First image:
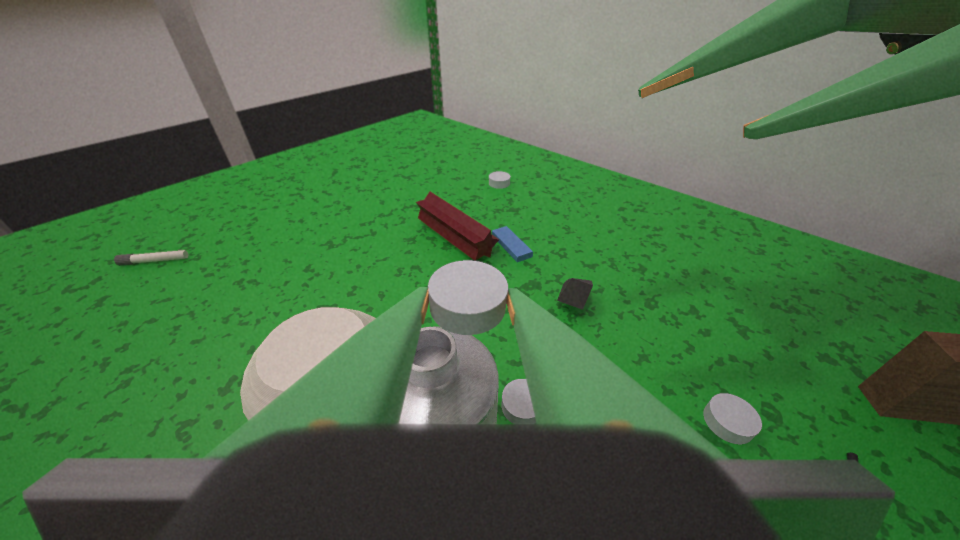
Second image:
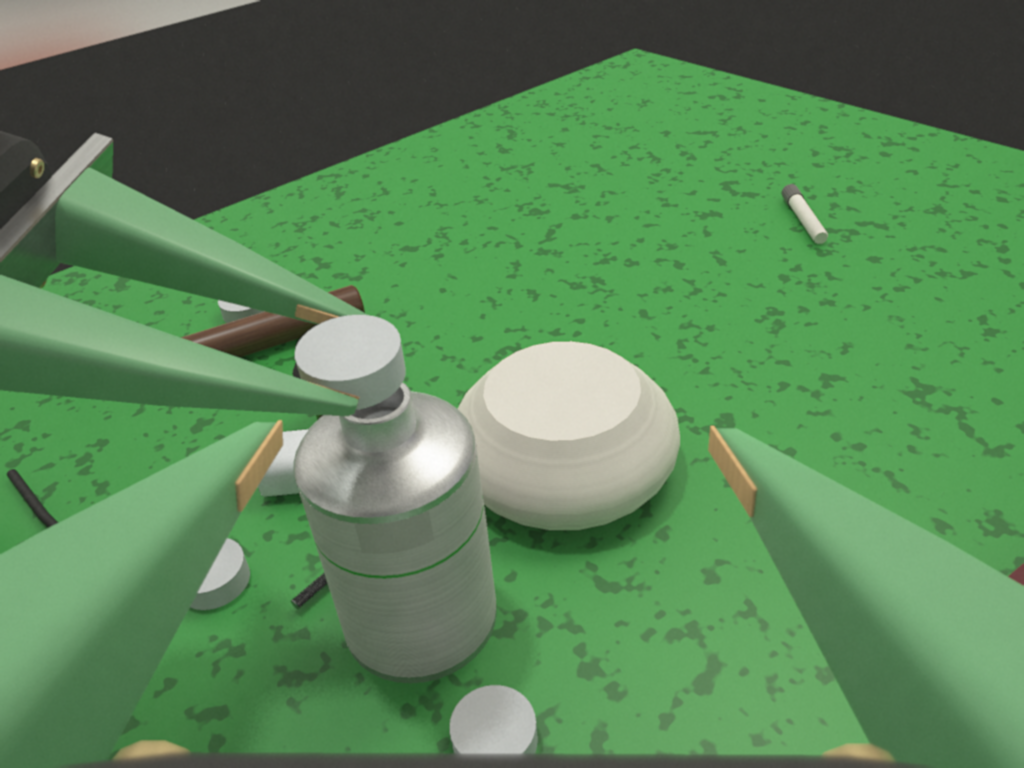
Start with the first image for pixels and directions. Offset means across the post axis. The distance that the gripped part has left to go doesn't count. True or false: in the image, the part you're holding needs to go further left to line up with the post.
True
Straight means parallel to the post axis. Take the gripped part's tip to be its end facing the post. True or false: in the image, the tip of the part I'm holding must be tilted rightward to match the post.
True
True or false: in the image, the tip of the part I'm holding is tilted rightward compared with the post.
False
